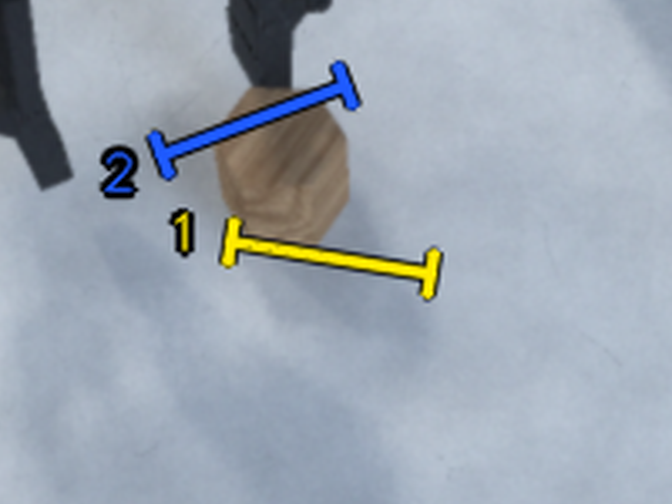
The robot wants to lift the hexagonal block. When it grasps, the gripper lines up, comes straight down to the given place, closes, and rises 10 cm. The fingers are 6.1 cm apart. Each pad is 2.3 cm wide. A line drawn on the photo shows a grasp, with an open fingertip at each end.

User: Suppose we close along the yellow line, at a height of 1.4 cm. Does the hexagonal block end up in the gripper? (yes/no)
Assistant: no
